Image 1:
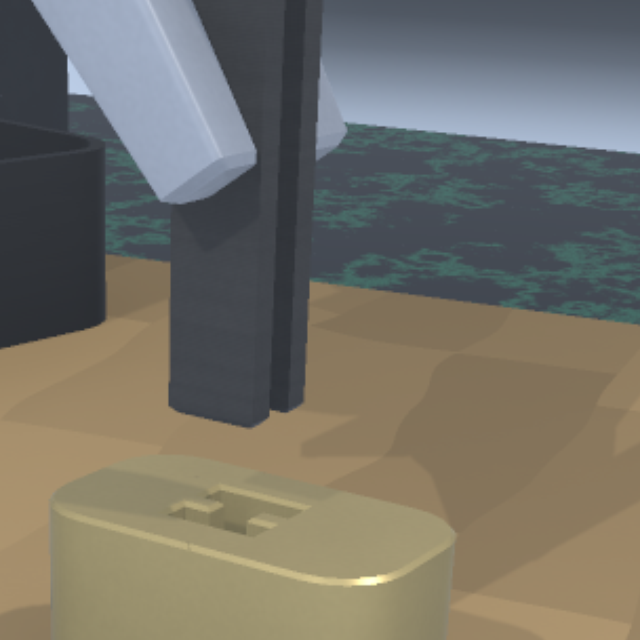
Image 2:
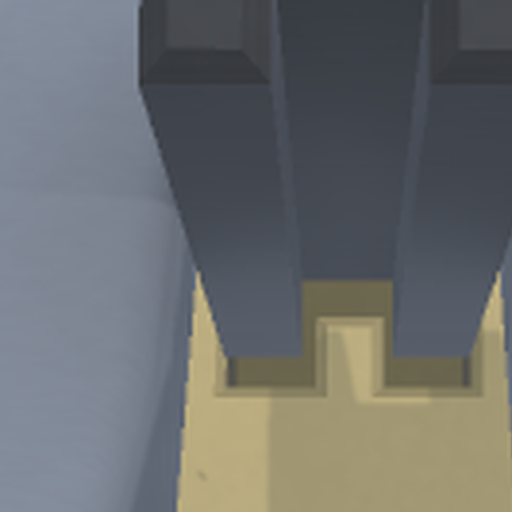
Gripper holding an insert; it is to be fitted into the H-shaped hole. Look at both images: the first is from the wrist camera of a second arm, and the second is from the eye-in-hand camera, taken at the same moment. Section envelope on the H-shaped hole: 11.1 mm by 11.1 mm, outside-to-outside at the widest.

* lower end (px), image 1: (236, 410)
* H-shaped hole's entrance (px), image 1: (235, 509)
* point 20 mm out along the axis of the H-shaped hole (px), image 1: (241, 323)
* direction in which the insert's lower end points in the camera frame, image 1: [-0.05, 0.88, 0.46]
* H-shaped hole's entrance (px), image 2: (349, 263)
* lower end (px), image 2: (348, 237)
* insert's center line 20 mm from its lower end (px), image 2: (348, 160)
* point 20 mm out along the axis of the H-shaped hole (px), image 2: (350, 197)
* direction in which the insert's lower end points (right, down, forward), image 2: [-0.03, 0.28, 0.96]
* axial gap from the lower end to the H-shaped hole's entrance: 10.8 mm
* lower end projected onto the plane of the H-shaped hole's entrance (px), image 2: (347, 270)
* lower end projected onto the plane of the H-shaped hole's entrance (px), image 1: (233, 508)
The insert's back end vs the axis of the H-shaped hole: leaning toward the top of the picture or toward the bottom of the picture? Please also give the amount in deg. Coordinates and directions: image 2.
0 degrees
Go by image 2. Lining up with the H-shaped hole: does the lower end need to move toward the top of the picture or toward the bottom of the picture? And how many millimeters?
0.3 mm up
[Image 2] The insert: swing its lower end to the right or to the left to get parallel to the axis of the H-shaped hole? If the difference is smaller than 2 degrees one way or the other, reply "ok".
ok
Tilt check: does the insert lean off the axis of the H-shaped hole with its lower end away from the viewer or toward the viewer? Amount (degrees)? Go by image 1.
0 degrees
